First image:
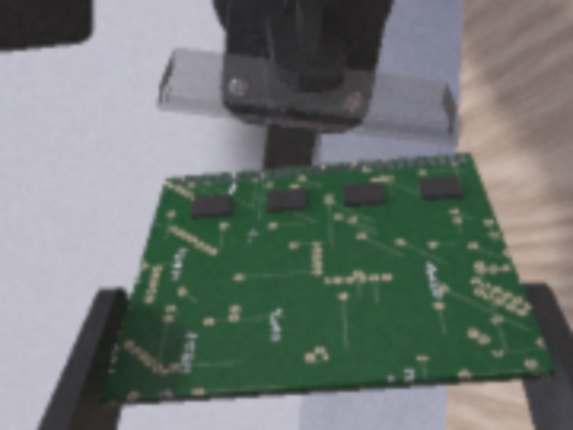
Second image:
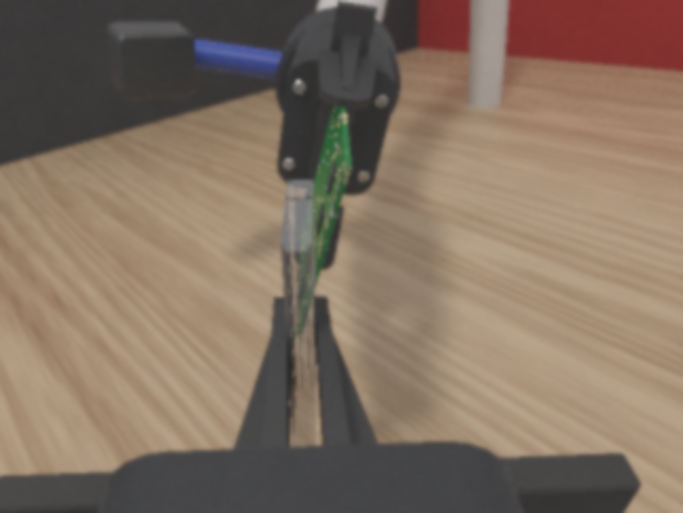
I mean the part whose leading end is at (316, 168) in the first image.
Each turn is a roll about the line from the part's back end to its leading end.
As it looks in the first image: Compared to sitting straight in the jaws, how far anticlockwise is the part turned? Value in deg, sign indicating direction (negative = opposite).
3.9
